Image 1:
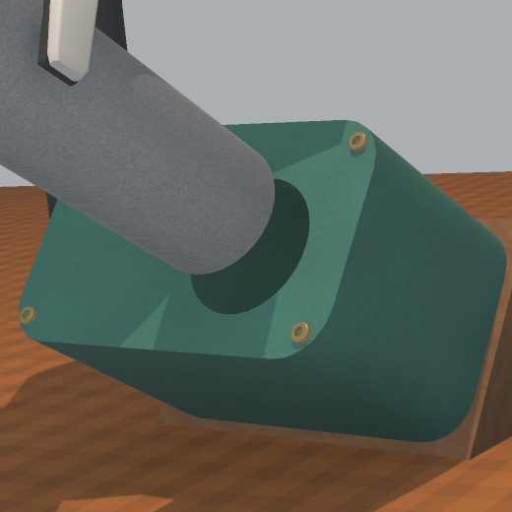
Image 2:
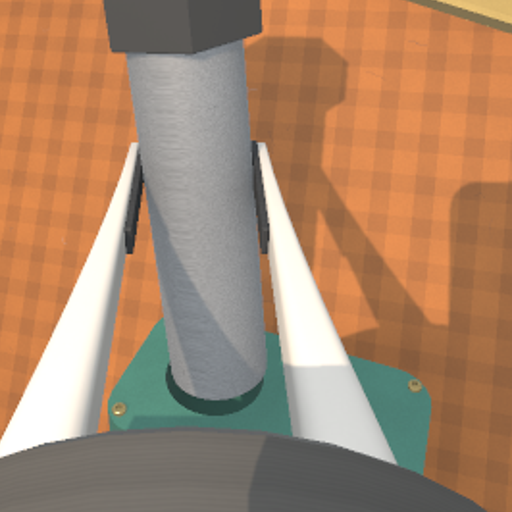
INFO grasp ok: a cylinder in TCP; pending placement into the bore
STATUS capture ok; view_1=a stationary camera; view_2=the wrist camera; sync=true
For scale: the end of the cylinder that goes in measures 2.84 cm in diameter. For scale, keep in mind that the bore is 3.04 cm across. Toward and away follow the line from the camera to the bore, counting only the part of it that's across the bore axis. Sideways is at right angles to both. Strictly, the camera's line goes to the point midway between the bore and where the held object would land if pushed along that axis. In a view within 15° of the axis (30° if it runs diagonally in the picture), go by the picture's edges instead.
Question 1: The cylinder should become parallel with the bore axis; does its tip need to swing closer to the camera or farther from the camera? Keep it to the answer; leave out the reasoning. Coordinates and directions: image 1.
closer

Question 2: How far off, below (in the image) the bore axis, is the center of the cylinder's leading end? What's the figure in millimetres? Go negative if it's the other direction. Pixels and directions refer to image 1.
-2.4

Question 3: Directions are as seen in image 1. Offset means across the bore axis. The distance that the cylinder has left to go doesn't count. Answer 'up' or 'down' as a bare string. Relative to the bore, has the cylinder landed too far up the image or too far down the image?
up

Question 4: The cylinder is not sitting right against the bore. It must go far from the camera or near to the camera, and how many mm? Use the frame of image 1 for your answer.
Near to the camera, by 4.1 mm.

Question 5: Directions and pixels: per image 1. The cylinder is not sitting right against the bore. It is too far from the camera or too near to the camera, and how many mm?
Too far from the camera, by 4.1 mm.
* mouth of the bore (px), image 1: (248, 245)
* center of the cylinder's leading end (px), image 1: (213, 208)
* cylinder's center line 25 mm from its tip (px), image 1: (137, 156)
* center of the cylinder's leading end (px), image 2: (219, 363)
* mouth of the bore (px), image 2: (214, 374)
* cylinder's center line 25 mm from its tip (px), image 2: (211, 294)
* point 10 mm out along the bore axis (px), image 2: (214, 351)
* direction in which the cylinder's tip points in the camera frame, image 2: [0.09, 0.92, 0.39]
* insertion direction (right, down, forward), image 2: [0.00, 0.88, 0.47]
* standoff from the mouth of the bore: 9.6 mm
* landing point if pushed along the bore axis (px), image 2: (218, 386)
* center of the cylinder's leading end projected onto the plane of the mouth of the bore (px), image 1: (244, 227)
